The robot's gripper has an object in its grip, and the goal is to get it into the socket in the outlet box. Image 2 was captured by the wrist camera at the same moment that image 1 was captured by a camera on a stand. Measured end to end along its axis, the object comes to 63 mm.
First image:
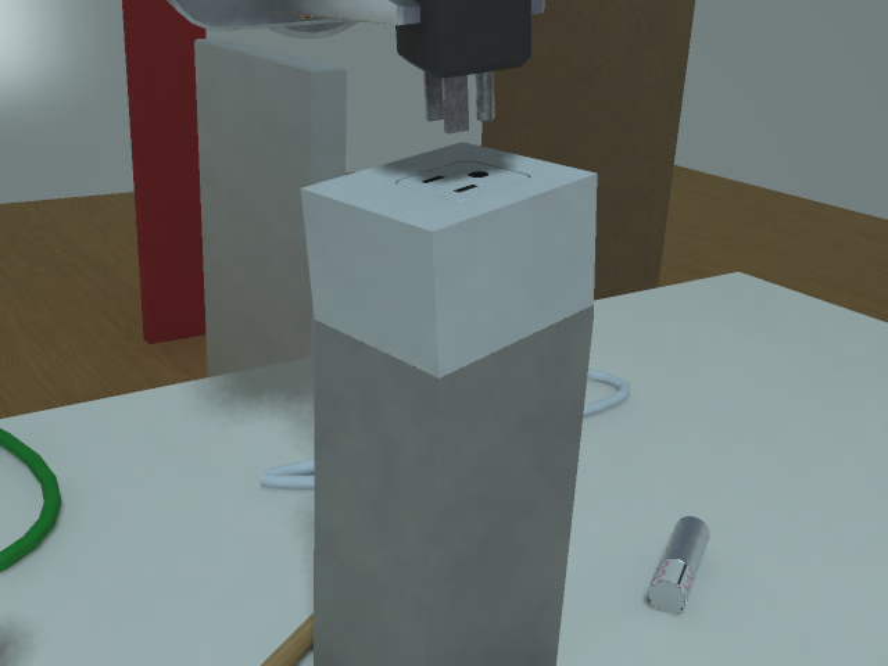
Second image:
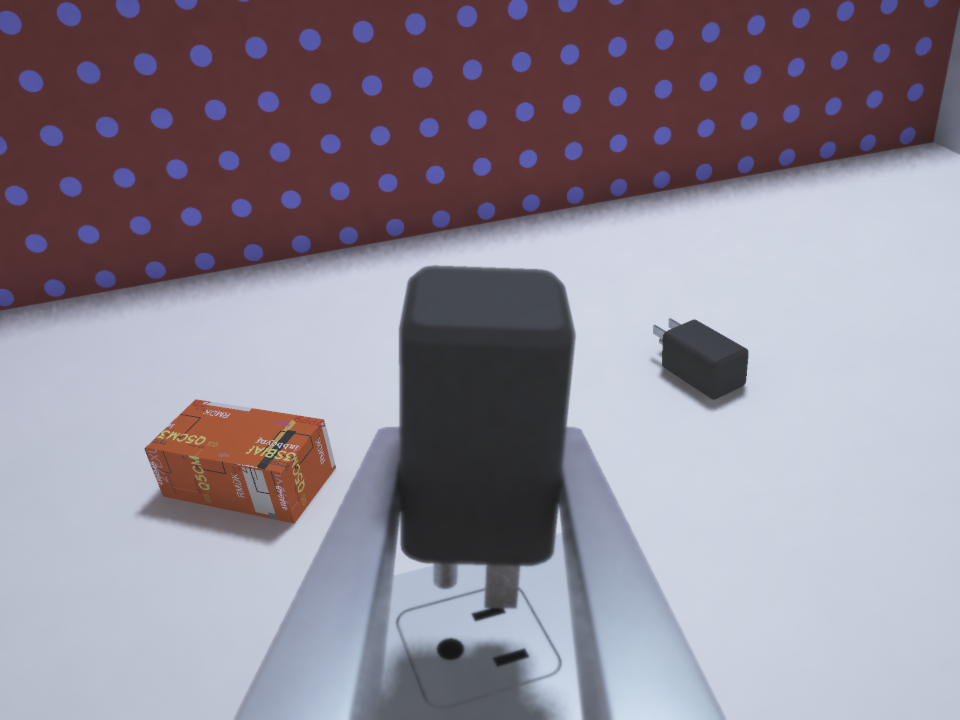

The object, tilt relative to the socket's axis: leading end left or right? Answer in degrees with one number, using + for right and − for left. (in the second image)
-1

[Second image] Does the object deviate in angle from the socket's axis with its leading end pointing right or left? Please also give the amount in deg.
1° left

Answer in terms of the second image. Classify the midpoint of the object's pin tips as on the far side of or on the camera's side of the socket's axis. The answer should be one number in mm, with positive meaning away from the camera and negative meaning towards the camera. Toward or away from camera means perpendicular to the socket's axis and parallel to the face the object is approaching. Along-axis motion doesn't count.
1.1

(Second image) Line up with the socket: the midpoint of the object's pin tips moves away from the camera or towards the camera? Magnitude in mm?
1.1 mm towards

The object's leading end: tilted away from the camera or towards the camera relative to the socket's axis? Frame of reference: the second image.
Towards

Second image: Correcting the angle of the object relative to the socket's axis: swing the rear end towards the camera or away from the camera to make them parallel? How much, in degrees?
3° towards

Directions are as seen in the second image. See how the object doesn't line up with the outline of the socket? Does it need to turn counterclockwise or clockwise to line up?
counterclockwise

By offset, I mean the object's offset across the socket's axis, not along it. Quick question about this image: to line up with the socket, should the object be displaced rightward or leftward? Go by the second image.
It should be displaced rightward.
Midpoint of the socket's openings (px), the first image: (462, 179)
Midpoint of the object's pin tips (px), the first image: (465, 122)
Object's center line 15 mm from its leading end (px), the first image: (463, 65)
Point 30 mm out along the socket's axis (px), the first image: (459, 66)
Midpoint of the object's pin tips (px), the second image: (474, 583)
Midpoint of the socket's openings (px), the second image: (476, 641)
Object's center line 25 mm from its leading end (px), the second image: (478, 482)
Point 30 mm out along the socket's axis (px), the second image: (479, 532)
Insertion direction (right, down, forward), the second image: [-0.02, 0.86, 0.51]
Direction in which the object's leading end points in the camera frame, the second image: [-0.04, 0.88, 0.47]
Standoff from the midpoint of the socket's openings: 15.6 mm
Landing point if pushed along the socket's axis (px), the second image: (473, 637)
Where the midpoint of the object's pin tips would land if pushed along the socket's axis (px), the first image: (467, 180)
